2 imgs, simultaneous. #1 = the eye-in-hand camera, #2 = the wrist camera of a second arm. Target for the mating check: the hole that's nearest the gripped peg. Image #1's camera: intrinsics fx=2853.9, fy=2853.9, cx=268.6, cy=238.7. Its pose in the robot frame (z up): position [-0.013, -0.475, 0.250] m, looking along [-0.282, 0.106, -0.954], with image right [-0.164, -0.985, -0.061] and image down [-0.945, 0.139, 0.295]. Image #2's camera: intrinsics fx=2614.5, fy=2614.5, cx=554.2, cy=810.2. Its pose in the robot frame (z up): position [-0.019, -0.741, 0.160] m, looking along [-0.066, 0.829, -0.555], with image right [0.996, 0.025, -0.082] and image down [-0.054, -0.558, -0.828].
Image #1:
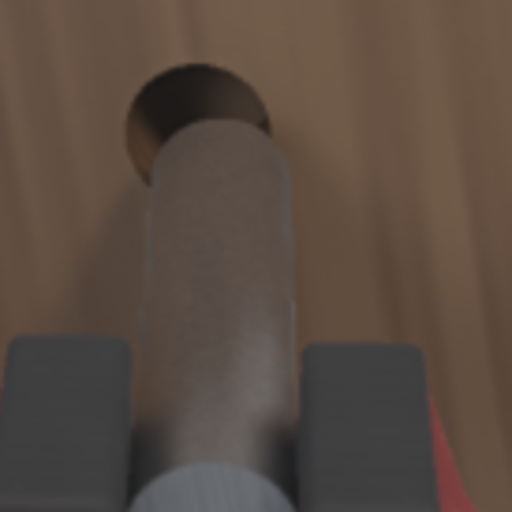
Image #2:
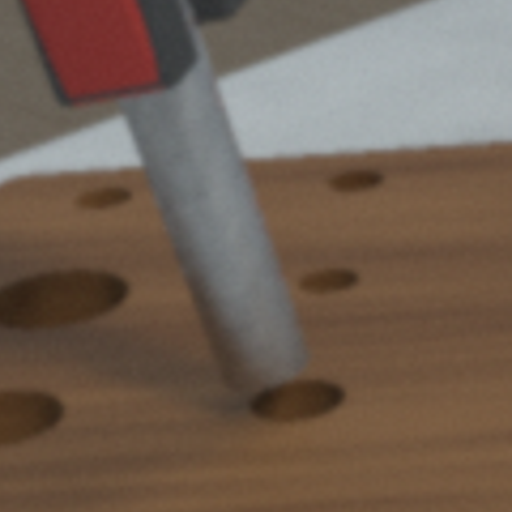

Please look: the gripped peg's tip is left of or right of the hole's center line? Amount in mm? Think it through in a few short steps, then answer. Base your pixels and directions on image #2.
Tip at (266, 368), hole at (297, 400)
Gap along the axis ≈ 5.3 mm
Pushed straight in, it lands at (272, 408)
Its miss has a component of 25.3 px left
Scale that way ≈ 8.13 px/mm
Offset = 25.3 / 8.13 = 3.1 mm
So: Left, 3.1 mm
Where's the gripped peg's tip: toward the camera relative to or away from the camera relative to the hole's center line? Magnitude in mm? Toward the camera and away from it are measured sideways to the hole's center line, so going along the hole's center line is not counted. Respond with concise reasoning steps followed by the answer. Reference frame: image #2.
Image #2: tip at (266, 368), hole at (297, 400)
Image #1: tip at (221, 182), hole at (198, 135)
Let g be the gap along the axis, d the offset away from image #2's camera, and s the offset to the right in image #2
s ≈ -3.1 mm
In image #2 it looks 4.3 mm out along the axis: 0.91 g + 0.41 d = 4.3
In image #1 it looks 2.9 mm across the axis (right is positive): -0.8 d - 0.6 s = 2.9
Solving: g = 5.3 mm, d = -1.3 mm
So: Toward, 1.3 mm
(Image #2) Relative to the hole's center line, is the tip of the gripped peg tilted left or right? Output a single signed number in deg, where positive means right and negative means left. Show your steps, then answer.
Tip at (266, 368)
30 mm back along its center line: (185, 140)
If it were straight, that would be at (229, 129)
The difference has a component of 45.6 px left
At about 8.69 px/mm, that's 45.6 / 8.69 = 5.2 mm
Its back end leans asin(5.2 / 30) = 10° that way, so its tip points right
So: 10
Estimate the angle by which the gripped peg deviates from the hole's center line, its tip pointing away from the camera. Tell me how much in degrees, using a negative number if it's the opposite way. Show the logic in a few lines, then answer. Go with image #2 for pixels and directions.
If it were straight, the gripped peg would be seen about 67° from end-on
It's seen about 67° from end-on
Its back end leans 67 - 67 = 0°
So: 0
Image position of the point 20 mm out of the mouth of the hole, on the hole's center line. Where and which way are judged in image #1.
(175, 204)
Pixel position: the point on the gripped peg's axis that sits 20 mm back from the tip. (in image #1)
(217, 299)
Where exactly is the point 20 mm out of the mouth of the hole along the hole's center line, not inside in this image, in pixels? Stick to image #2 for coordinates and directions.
(274, 247)
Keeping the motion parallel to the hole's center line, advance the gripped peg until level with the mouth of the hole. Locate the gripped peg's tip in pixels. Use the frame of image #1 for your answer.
(226, 165)
